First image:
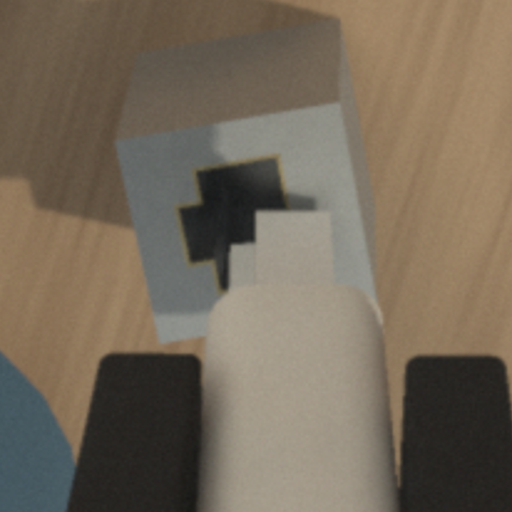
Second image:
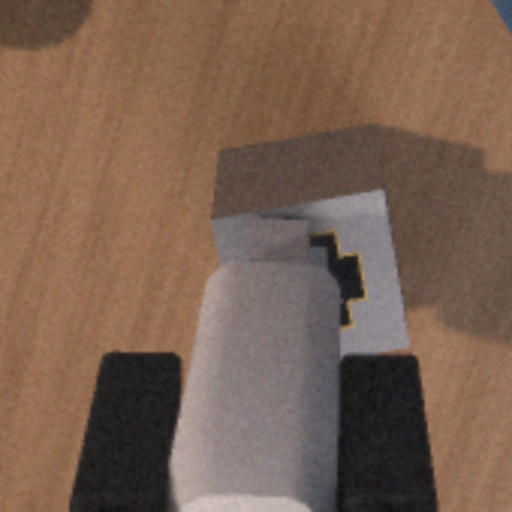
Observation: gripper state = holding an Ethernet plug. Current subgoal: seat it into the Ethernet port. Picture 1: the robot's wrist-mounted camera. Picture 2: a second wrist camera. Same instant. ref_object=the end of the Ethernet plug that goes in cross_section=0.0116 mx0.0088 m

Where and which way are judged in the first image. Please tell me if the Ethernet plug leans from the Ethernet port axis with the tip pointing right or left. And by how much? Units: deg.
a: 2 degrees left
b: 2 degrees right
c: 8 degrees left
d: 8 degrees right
a
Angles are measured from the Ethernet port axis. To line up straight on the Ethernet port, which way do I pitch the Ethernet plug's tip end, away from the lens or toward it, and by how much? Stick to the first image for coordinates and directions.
Away from the lens, 2°
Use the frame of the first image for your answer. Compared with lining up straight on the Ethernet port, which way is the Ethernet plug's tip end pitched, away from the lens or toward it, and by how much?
Toward the lens, 2°
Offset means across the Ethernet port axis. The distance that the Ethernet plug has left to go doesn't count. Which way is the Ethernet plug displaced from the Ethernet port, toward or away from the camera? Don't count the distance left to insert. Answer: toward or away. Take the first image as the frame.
away
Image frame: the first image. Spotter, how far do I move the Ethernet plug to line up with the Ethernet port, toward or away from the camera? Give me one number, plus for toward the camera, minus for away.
+3.2 mm
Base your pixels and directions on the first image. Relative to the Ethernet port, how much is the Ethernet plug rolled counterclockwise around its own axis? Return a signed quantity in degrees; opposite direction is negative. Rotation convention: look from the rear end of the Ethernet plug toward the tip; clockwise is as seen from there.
-12
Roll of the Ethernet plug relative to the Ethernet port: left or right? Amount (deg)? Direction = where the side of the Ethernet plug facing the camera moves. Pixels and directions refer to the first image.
12 degrees right
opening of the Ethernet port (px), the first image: [248, 224]
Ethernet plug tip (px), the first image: [291, 266]
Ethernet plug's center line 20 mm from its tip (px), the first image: [293, 407]
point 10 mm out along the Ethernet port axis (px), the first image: [242, 285]
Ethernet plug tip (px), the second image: [278, 264]
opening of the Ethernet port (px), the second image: [312, 284]
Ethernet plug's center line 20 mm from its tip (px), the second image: [268, 359]
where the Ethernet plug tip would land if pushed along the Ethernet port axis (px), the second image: [278, 258]
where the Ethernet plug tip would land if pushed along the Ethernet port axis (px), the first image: [291, 258]
